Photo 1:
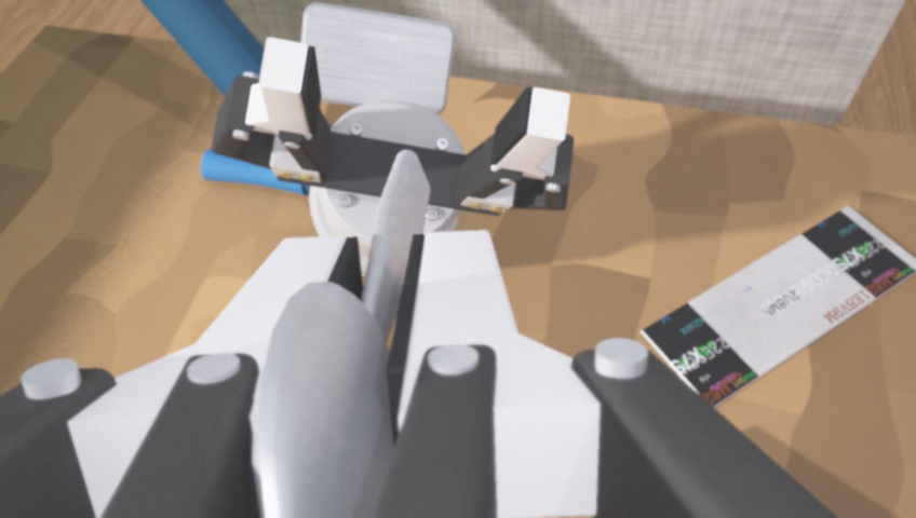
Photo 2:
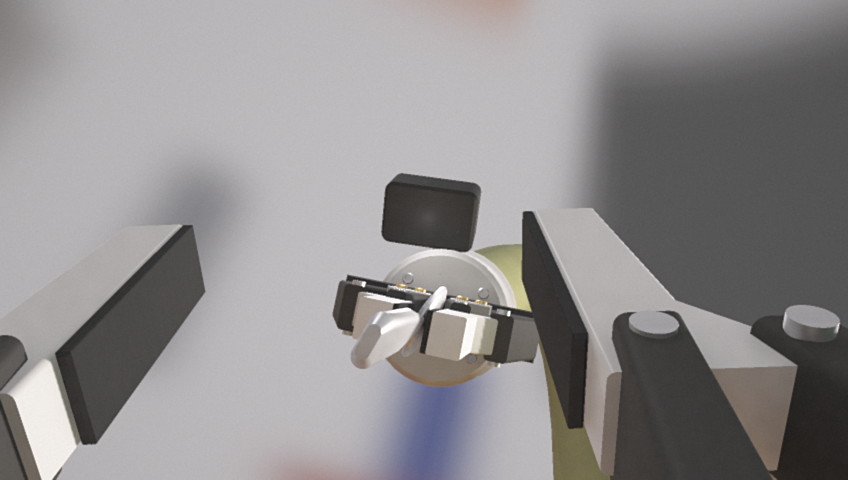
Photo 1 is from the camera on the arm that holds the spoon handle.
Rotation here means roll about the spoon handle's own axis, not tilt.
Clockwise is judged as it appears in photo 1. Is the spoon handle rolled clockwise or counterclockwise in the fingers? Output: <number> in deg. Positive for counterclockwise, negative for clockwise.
19
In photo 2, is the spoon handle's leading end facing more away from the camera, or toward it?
toward
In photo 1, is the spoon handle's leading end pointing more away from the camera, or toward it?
away
